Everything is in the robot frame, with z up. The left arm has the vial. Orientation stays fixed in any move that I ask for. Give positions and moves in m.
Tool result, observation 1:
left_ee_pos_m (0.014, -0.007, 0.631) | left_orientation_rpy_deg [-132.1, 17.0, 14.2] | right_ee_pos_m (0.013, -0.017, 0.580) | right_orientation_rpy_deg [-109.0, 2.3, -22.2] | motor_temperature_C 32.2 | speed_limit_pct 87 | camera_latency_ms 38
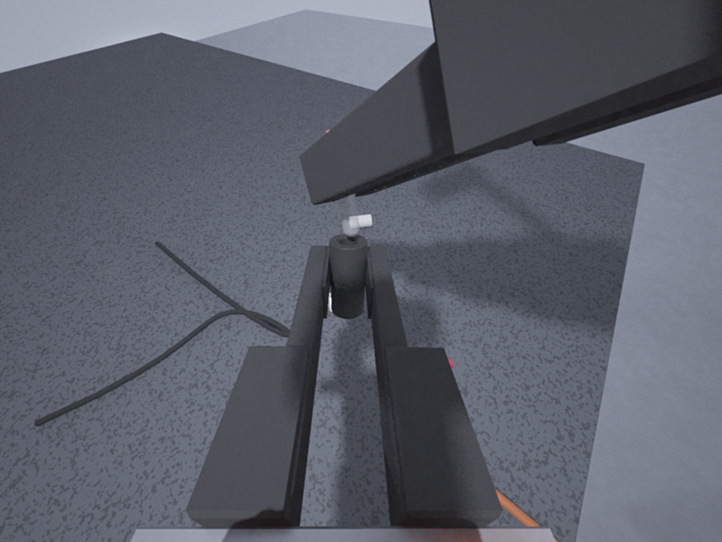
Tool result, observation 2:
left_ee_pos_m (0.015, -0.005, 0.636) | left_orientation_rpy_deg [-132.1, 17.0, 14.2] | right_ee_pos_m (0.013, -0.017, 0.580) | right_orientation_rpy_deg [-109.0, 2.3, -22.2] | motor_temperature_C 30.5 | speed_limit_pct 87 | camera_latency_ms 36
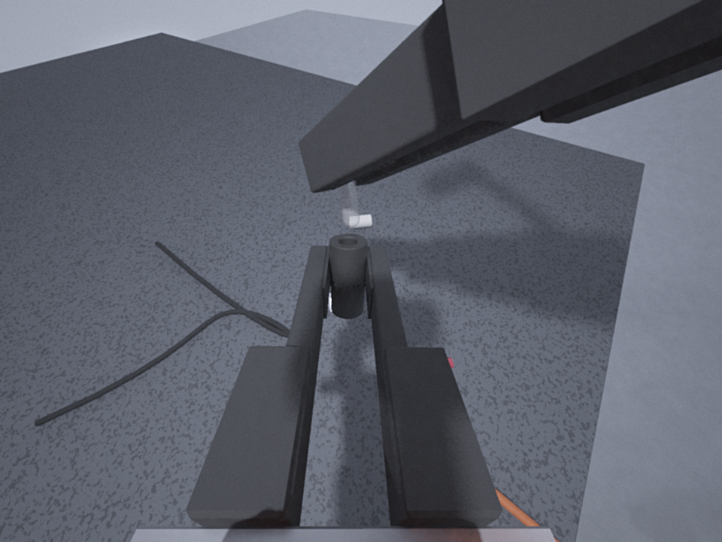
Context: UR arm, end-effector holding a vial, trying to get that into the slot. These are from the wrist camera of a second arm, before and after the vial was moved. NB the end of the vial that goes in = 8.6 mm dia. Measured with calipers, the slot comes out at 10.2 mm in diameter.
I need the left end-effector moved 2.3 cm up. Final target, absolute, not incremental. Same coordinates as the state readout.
(0.015, -0.005, 0.659)
